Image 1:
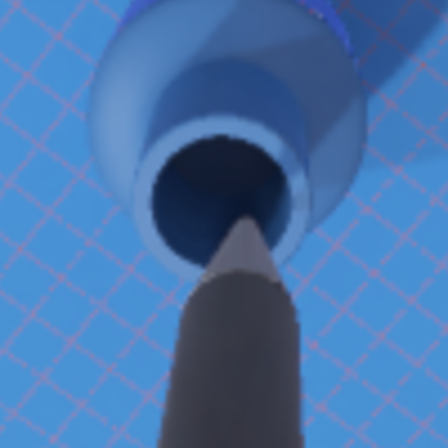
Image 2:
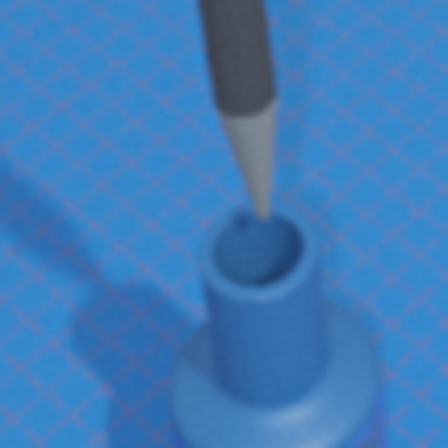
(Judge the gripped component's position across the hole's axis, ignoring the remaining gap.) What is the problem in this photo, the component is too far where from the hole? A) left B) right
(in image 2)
B
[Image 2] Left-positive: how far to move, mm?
1.6 mm
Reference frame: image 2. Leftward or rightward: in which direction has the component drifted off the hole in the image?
Rightward
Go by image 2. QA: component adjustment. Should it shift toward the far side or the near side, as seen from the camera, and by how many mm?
Near side, 2.6 mm
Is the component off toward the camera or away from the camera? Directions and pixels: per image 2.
away from the camera
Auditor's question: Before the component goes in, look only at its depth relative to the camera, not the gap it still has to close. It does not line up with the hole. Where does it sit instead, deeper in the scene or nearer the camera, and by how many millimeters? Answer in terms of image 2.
Deeper in the scene, 2.6 mm
